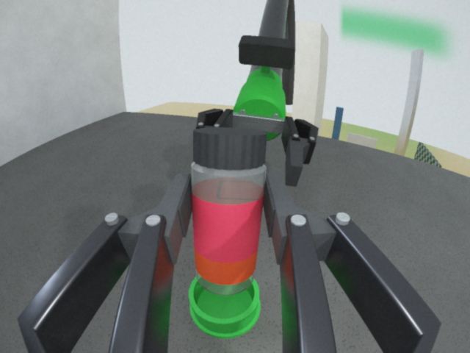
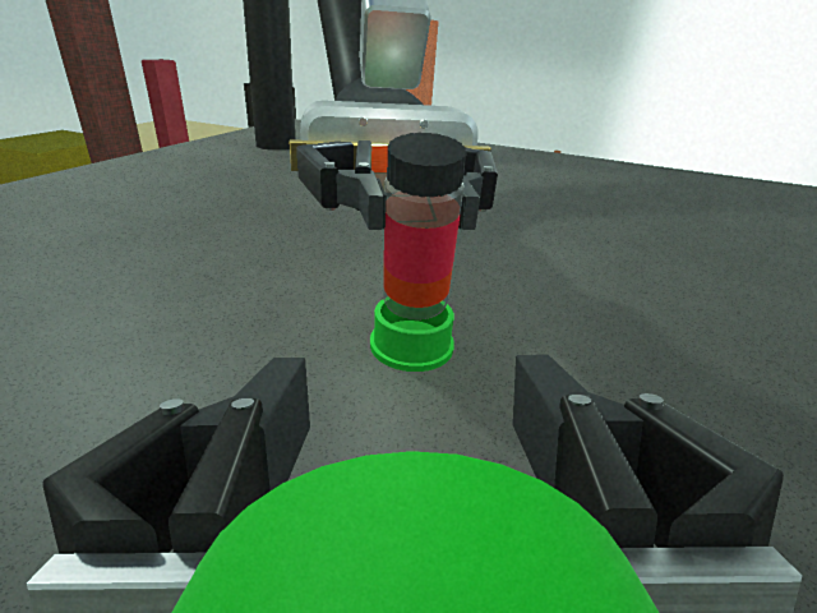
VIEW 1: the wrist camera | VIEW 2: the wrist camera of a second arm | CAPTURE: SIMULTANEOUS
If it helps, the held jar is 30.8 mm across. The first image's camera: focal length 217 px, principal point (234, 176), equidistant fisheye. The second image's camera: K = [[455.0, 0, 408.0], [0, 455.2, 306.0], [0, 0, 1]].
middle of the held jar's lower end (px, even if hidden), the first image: (225, 276)
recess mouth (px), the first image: (223, 291)
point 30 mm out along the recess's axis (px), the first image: (221, 259)
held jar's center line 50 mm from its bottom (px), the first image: (227, 190)
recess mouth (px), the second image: (414, 311)
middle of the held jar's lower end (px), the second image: (415, 300)
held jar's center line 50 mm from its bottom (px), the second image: (422, 208)
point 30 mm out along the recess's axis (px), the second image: (419, 256)
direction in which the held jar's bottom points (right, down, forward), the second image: [-0.05, 0.73, 0.68]
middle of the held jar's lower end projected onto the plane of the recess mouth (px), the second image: (414, 316)
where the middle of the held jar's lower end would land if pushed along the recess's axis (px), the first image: (225, 285)
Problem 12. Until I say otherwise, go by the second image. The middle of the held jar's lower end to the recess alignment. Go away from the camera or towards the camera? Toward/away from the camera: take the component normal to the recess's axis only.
away
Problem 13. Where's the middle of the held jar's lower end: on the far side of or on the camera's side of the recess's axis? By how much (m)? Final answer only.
camera's side, 0.0046 m
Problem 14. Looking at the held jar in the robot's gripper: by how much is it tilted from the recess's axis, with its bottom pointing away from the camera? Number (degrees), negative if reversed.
+12
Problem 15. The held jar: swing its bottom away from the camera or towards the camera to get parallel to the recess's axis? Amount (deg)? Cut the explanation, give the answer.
towards, 12°
